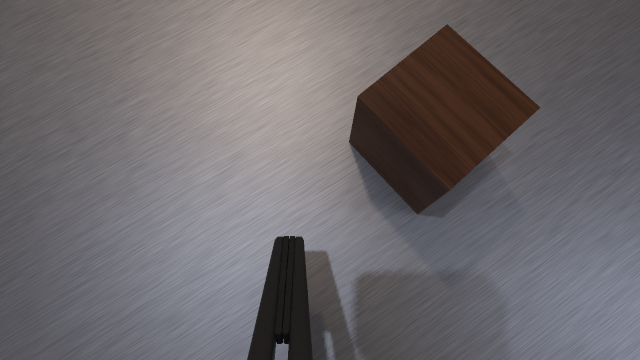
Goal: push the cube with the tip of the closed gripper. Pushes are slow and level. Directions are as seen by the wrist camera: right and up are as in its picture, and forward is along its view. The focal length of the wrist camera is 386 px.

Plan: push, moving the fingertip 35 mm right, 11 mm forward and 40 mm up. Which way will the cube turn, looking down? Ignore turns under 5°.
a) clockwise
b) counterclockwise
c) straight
a

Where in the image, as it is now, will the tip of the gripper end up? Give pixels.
(392, 121)
